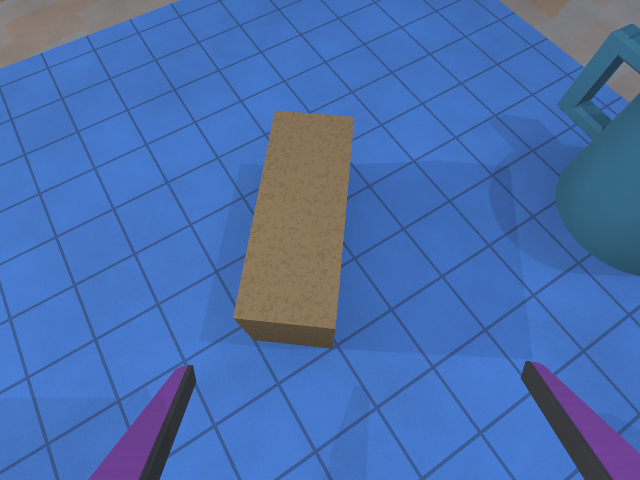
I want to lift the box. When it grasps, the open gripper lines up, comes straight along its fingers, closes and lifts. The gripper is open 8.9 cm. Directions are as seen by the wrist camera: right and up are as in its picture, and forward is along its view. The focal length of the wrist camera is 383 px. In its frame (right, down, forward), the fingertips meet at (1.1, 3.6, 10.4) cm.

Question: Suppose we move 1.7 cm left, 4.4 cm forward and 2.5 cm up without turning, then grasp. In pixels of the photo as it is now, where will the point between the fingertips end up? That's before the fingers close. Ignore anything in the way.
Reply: (304, 266)

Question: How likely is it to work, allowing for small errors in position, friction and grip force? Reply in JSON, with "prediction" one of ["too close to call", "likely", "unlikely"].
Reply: {"prediction": "likely"}

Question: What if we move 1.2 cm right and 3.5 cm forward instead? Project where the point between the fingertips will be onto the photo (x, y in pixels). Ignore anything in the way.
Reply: (381, 337)

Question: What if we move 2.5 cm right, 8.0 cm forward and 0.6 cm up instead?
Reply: (392, 302)

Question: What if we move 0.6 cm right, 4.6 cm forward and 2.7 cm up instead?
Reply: (361, 261)

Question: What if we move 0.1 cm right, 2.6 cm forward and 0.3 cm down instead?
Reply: (353, 355)
